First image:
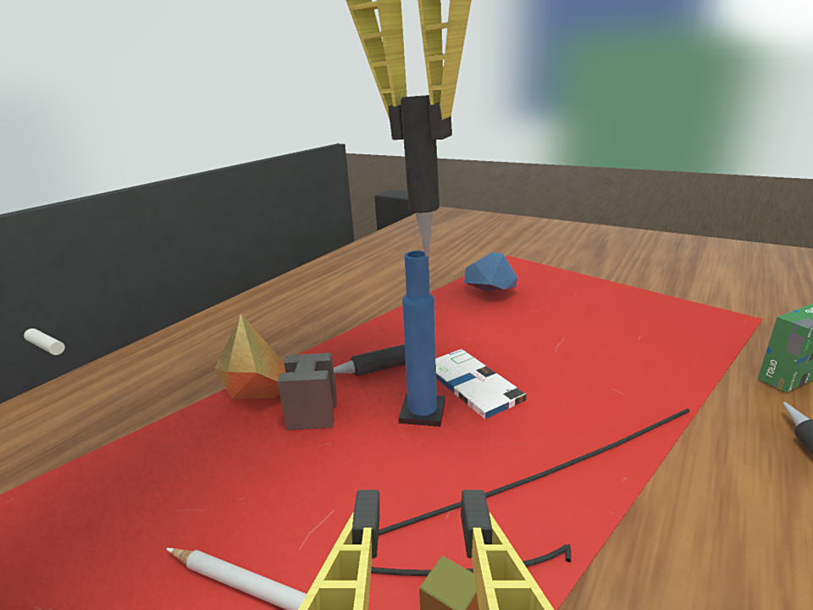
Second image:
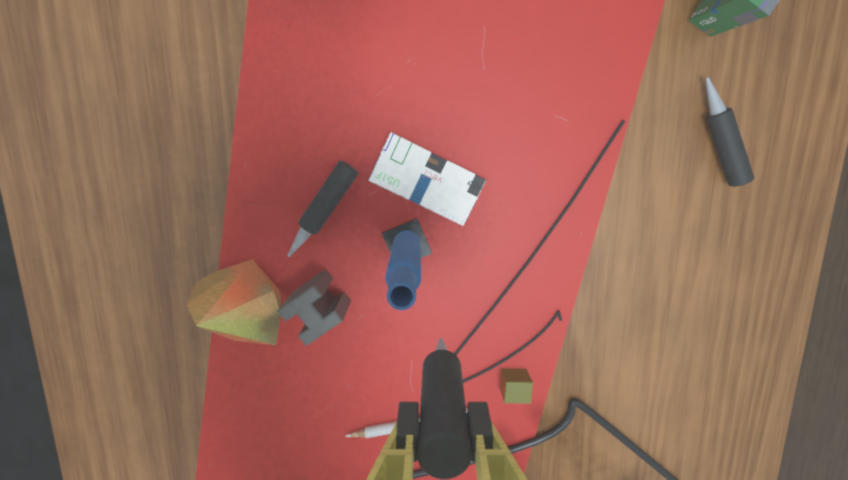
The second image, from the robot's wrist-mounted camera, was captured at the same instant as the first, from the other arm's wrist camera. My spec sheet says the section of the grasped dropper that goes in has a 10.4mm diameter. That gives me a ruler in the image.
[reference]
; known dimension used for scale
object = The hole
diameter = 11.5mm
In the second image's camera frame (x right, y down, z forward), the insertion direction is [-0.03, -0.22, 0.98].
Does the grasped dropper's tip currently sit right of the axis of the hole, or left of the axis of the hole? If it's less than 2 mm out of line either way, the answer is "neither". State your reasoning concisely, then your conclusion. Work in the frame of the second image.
Tip at (441, 339), hole at (401, 296)
Gap along the axis ≈ 8.7 mm
Pushed straight in, it lands at (440, 332)
Its miss has a component of 37.9 px right
Scale that way ≈ 1.95 px/mm
Offset = 37.9 / 1.95 = 19.4 mm
=> right
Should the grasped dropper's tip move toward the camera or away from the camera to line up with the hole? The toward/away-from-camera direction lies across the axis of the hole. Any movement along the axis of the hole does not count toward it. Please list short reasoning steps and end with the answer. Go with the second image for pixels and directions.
The second image: tip at (441, 339), hole at (401, 296)
The first image: tip at (427, 255), hole at (416, 254)
Let g be the gap along the axis, d the offset away from the second image's camera, and s the offset to the right in the second image
s ≈ 19.5 mm
In the second image it looks 19.4 mm out along the axis: 0.35 g + 0.93 d - 0.12 s = 19.4
In the first image it looks -1.0 mm out along the axis: 0.94 g - 0.29 d - 0.18 s = -1.0
Solving: g = 8.9 mm, d = 20.0 mm
=> toward
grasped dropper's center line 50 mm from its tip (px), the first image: (421, 165)
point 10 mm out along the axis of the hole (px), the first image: (415, 239)
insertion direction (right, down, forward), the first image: [0.05, 0.90, 0.43]
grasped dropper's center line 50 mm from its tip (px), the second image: (442, 396)
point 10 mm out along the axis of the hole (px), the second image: (400, 303)
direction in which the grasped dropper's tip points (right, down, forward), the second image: [0.01, -0.21, 0.98]
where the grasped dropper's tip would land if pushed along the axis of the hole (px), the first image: (427, 269)
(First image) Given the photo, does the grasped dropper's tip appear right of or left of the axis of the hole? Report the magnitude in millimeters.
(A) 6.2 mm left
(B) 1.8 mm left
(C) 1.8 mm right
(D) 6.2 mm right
D
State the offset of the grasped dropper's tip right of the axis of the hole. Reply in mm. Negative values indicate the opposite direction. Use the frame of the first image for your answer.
6.2
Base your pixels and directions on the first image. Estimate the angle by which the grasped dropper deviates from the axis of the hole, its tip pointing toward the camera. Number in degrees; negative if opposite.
2
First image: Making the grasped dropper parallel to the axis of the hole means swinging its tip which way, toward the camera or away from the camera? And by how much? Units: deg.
away, 2°
